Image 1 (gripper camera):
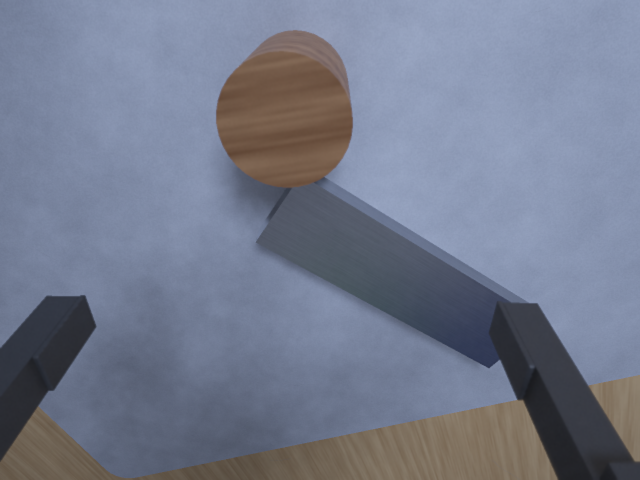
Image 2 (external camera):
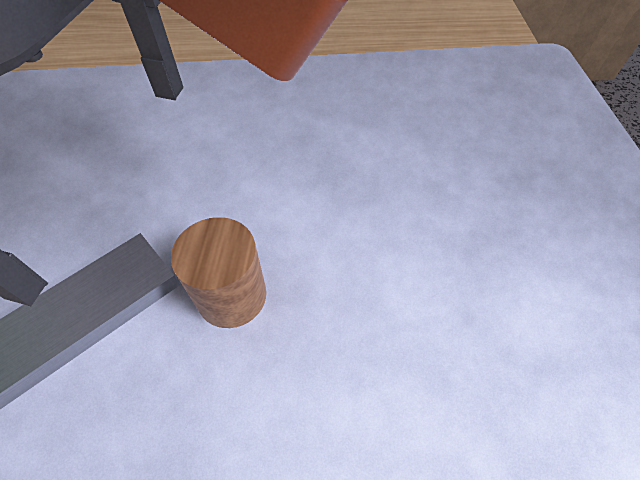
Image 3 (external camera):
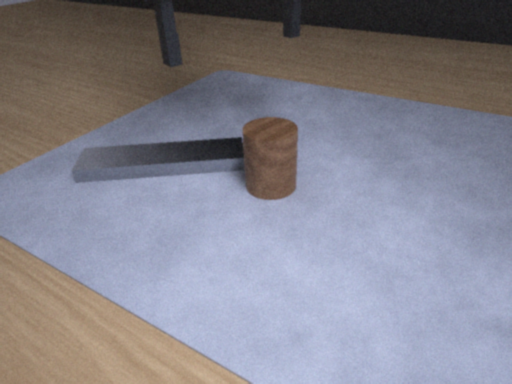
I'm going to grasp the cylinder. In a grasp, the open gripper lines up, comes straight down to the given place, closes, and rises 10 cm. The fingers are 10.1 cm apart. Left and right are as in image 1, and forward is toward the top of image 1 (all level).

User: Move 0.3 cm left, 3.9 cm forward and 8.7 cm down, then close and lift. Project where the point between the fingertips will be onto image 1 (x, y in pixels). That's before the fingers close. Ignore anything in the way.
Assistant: (299, 78)

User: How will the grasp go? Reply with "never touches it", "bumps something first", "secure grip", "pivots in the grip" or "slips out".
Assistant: secure grip
